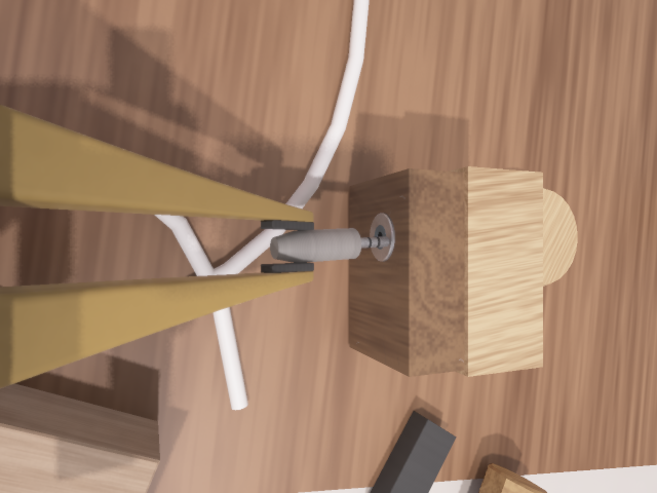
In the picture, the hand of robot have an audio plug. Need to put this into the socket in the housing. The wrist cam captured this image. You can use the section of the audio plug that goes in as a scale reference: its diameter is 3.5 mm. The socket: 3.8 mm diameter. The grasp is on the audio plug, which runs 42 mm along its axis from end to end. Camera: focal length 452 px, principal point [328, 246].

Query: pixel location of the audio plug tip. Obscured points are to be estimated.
[387, 241]
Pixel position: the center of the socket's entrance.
[380, 237]
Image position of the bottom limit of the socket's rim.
[380, 242]
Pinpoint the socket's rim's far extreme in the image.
[377, 237]
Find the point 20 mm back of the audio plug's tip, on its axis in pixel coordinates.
[337, 244]
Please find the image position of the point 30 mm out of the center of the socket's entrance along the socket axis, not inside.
[299, 236]
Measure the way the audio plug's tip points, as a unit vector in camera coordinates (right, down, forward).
[0.87, -0.05, 0.50]
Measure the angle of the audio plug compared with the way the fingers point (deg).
22
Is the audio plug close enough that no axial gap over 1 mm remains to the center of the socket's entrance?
Yes
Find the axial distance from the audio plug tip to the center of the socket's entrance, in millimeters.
0
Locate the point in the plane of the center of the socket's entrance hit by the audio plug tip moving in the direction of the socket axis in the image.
[388, 241]
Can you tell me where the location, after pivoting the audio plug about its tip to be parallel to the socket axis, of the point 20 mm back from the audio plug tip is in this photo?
[333, 241]
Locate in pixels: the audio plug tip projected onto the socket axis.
[379, 237]
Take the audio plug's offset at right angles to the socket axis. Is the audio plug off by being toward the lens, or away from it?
Toward the lens, 6 mm.
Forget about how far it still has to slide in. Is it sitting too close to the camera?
Yes
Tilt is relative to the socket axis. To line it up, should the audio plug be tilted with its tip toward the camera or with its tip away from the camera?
Tilt it 8° with its tip toward the camera.
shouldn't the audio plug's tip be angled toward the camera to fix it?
yes
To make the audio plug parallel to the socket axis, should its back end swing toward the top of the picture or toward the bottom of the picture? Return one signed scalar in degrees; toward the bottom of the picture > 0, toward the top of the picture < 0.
-3
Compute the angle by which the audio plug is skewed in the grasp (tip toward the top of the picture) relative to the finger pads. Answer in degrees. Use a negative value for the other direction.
3
